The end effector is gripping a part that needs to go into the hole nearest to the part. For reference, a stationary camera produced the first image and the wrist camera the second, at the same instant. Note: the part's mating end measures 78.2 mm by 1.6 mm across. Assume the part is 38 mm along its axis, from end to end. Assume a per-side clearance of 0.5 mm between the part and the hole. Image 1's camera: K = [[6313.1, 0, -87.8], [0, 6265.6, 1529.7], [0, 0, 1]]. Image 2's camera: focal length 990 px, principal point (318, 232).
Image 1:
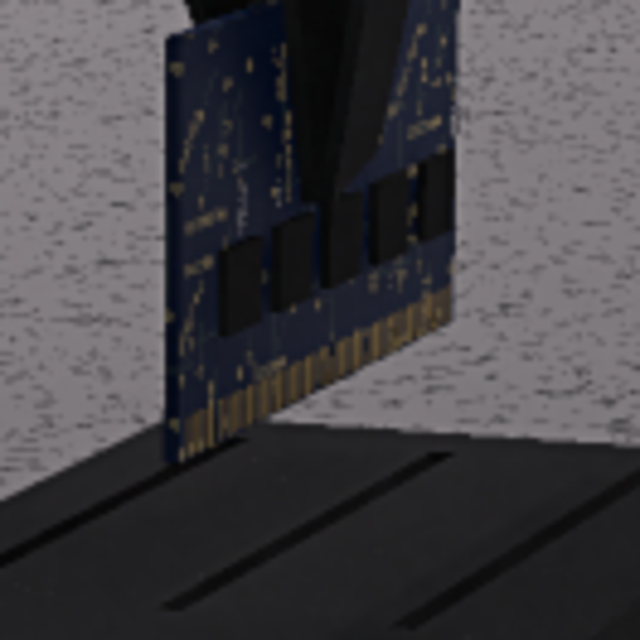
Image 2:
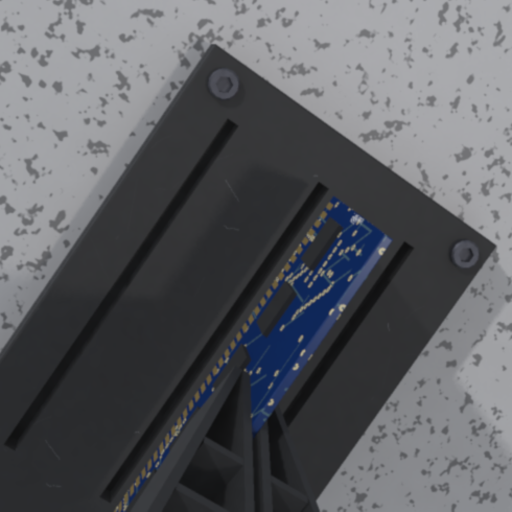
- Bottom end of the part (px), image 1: (316, 389)
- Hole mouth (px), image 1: (313, 526)
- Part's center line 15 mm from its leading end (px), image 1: (318, 233)
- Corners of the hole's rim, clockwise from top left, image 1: (156, 607), (428, 452), (454, 454), (184, 609)
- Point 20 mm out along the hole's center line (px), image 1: (315, 320)
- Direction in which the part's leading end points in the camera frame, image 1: [0.01, 0.93, 0.36]
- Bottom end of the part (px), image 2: (220, 365)
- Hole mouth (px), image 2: (213, 344)
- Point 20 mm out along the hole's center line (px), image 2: (223, 376)
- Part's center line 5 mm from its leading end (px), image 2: (222, 373)
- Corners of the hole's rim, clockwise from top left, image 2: (316, 184), (327, 191), (112, 500), (101, 494)
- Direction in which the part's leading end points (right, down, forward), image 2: [-0.19, -0.19, 0.96]
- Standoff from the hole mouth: 13.4 mm
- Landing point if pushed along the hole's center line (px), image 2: (213, 344)
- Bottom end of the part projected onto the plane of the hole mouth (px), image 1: (314, 526)

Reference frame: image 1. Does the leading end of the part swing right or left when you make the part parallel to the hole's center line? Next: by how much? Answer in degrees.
0°

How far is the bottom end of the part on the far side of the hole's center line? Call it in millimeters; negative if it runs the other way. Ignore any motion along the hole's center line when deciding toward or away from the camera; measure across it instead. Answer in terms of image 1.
0.0

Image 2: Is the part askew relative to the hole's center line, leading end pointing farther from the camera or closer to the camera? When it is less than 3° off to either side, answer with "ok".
ok
